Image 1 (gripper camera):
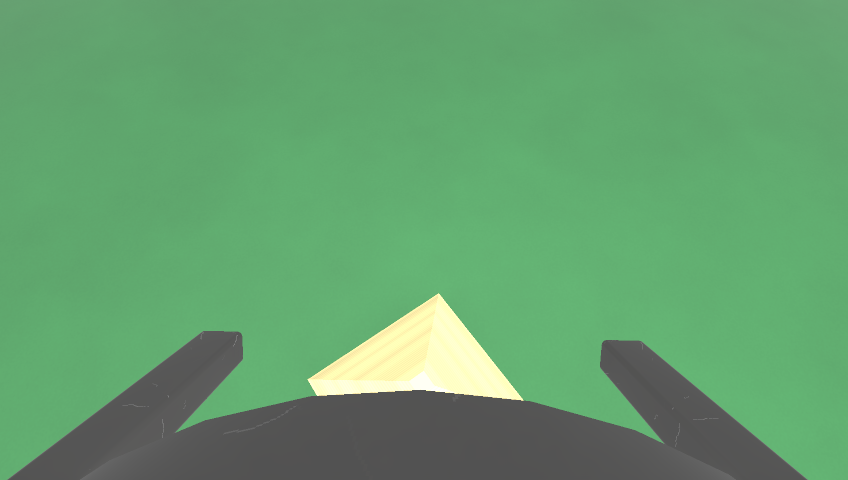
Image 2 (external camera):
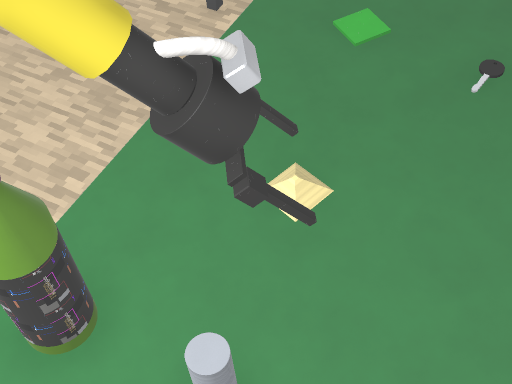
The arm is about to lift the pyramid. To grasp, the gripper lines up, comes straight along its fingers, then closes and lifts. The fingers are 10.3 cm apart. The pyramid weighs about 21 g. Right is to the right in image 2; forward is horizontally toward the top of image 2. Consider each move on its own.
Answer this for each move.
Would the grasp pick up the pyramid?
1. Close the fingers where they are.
No.
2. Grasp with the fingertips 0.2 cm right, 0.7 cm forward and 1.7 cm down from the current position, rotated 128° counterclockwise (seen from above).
No.
